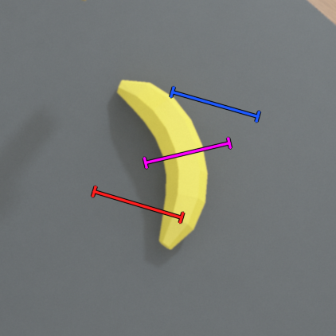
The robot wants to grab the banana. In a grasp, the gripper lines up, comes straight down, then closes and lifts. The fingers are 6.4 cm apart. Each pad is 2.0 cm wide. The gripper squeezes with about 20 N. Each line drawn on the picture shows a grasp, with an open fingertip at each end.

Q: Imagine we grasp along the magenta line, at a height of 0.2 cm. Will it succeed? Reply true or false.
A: true
